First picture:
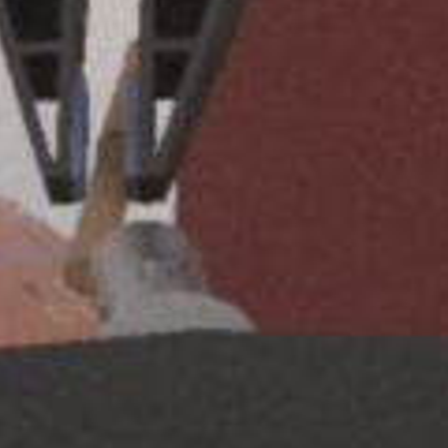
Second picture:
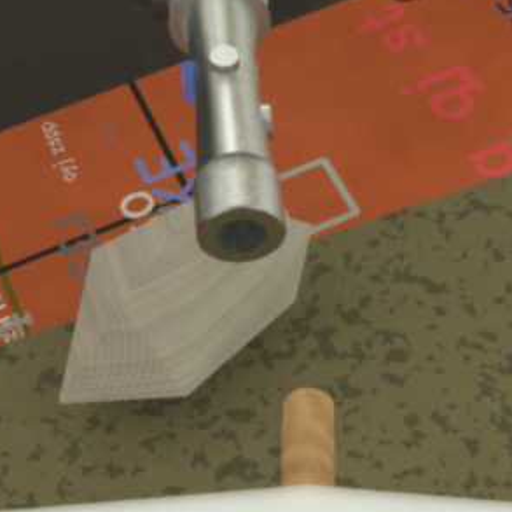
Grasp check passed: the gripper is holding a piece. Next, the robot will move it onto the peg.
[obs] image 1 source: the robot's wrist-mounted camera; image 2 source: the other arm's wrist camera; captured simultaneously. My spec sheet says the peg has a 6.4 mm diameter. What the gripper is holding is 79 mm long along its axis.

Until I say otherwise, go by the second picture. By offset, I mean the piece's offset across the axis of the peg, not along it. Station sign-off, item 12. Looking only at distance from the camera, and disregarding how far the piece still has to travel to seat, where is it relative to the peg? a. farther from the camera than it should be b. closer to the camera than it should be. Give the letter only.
b
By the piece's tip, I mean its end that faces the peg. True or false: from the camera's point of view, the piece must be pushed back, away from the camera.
True
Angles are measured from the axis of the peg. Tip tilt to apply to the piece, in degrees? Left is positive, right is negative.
+7°
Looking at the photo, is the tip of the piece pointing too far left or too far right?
It's pointing too far right.
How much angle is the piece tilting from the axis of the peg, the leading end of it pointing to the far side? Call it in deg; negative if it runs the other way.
+7
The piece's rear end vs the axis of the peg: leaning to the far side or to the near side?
Near side
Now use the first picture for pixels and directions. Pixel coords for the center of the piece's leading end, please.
[147, 273]
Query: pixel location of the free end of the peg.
[87, 275]
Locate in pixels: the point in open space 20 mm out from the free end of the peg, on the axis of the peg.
[71, 336]
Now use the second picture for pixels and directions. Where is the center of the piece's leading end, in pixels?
[241, 236]
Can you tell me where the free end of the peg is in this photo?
[308, 399]
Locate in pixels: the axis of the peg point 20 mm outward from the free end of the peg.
[308, 285]
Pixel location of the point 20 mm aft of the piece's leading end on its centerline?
[230, 127]
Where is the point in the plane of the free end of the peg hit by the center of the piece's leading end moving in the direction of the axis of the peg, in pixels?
[235, 358]
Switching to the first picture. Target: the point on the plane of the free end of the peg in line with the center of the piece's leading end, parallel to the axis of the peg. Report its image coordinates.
[155, 213]
